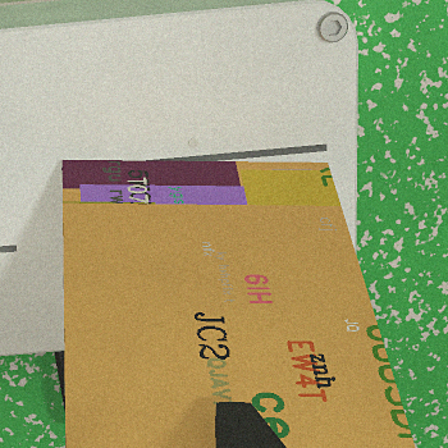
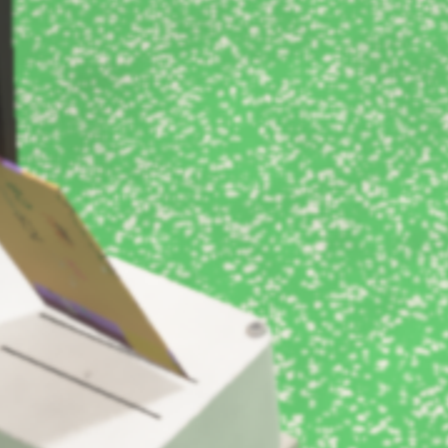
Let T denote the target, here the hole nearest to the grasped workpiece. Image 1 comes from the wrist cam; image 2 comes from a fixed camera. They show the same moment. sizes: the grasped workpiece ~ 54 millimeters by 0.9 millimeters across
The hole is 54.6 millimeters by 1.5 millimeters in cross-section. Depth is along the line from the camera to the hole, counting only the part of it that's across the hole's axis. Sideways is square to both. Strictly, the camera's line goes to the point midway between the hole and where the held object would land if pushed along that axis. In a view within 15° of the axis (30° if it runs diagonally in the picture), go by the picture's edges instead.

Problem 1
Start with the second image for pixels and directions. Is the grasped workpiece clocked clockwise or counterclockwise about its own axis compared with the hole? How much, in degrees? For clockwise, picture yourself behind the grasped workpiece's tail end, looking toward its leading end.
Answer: 5 degrees clockwise
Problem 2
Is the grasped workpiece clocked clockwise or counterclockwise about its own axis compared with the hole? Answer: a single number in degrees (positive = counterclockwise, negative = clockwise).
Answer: -5
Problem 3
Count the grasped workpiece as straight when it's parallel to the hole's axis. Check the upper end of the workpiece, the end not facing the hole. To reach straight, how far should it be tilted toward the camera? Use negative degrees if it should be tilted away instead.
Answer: -12°
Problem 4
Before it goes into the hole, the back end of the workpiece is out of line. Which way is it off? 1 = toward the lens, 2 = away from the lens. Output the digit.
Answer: 1
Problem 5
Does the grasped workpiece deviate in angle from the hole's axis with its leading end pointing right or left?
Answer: Right
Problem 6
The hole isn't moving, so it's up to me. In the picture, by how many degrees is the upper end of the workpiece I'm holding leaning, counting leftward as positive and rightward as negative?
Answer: 17°
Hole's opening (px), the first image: [193, 159]
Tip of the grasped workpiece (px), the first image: [194, 162]
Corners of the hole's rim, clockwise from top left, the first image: [65, 167], [322, 144], [322, 151], [66, 174]
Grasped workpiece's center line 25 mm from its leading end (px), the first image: [206, 237]
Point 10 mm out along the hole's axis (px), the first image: [201, 171]
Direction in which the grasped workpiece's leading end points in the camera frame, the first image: [0.02, -0.66, 0.75]
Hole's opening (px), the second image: [117, 347]
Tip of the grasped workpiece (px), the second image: [115, 341]
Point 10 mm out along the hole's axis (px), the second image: [112, 319]
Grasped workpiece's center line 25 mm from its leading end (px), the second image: [79, 290]
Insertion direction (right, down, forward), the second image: [0.02, 0.79, 0.61]
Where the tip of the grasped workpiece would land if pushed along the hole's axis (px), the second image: [116, 347]
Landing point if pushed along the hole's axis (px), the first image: [192, 159]
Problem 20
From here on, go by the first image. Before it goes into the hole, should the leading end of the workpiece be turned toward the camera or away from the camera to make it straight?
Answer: away
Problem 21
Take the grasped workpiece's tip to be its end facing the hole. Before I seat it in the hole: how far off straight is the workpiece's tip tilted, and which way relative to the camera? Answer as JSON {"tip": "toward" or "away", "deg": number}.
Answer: {"tip": "toward", "deg": 17}
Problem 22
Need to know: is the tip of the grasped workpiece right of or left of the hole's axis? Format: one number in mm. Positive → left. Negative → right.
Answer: 0.2
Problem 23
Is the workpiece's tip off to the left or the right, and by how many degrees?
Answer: The right, 12°
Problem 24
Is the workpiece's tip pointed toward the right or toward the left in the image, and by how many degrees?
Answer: Toward the right, 12°
